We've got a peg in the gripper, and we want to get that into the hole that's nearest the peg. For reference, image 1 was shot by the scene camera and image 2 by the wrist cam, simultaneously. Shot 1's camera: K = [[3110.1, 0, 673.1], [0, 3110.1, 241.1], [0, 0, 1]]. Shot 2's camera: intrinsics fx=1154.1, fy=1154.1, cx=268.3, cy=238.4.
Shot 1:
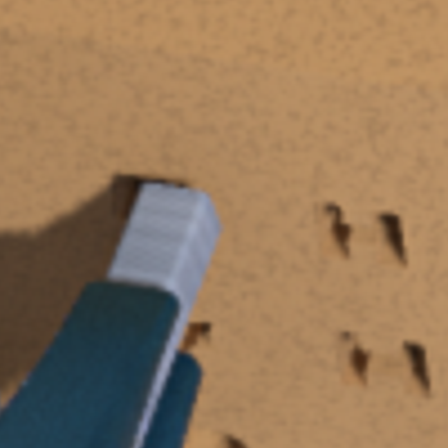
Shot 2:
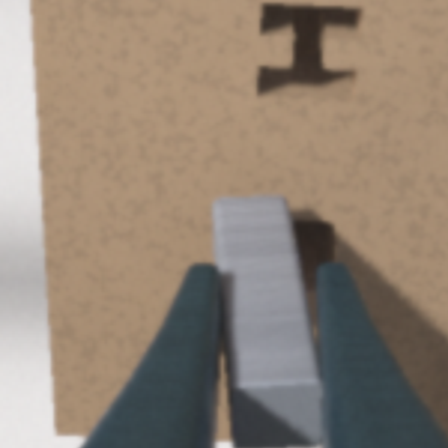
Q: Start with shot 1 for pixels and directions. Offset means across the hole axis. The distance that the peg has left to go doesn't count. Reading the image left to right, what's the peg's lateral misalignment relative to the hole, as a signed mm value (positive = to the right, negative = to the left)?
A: +4.2 mm

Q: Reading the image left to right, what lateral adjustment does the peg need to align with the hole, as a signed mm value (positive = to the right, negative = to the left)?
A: -4.2 mm

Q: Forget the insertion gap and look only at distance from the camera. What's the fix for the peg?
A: Move it away from the camera.

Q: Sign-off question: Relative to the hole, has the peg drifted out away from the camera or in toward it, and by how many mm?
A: In toward the camera, 8.6 mm

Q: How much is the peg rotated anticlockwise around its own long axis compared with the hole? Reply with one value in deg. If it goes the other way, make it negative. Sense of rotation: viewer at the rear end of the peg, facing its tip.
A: 3
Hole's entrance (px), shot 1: [151, 203]
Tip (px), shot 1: [182, 204]
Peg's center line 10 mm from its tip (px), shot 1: [160, 263]
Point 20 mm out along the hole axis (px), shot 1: [109, 314]
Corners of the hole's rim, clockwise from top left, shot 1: [106, 172], [184, 184], [196, 233], [119, 221]
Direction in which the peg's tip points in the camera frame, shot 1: [0.24, -0.83, 0.50]
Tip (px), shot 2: [250, 227]
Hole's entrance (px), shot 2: [293, 256]
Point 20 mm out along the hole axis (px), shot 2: [296, 338]
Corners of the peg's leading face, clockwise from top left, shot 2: [212, 197], [287, 193], [286, 255], [213, 259]
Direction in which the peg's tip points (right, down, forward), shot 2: [-0.09, -0.56, 0.83]
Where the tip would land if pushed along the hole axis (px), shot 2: [250, 212]
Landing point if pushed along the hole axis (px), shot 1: [191, 182]

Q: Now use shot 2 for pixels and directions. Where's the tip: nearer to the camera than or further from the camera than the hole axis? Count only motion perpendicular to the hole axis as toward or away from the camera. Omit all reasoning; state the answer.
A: Nearer

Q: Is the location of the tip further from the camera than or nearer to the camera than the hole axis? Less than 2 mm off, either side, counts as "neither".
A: Nearer
